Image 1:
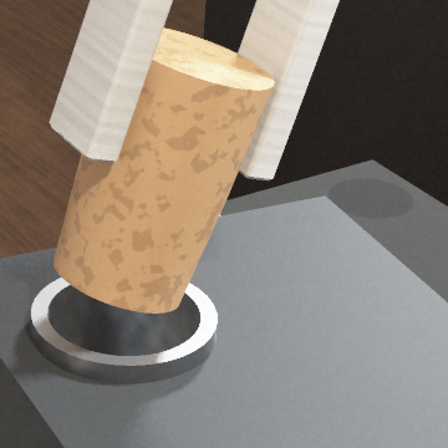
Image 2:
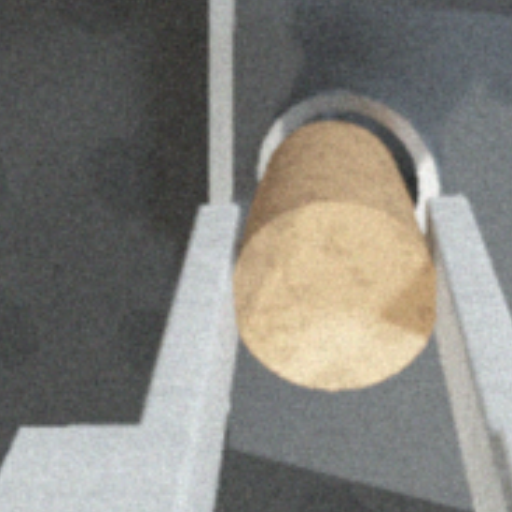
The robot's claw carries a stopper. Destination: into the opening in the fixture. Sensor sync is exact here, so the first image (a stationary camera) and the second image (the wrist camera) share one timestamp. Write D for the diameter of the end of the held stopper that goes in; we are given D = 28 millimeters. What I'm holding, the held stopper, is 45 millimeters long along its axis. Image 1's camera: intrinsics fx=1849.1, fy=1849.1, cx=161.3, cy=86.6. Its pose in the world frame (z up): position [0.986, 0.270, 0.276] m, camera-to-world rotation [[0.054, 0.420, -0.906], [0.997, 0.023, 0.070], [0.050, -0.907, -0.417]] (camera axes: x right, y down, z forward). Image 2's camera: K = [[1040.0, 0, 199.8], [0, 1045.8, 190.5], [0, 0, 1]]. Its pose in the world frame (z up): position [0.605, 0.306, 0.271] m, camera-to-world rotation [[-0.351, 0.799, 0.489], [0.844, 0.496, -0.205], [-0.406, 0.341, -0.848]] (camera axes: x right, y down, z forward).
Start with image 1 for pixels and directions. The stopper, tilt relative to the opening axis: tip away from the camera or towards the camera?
Towards
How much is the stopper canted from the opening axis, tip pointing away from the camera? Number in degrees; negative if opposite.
-9.0
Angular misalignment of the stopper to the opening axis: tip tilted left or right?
Left
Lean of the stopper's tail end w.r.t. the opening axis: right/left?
Right
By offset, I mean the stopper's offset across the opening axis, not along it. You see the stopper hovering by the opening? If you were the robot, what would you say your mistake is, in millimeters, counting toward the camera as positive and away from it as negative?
-1.0 mm
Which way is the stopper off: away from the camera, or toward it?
away
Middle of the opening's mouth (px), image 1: [124, 313]
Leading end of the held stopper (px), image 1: [116, 280]
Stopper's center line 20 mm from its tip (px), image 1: [151, 184]
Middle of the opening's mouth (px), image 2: [345, 183]
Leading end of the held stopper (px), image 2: [329, 186]
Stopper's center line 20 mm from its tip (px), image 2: [331, 229]
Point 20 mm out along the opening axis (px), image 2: [311, 222]
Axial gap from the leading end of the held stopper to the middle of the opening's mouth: 6.4 mm
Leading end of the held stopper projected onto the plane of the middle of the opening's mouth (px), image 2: [340, 174]
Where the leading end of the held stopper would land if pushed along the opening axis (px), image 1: [115, 310]
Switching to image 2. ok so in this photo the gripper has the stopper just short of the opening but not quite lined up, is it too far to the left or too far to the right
too far to the left
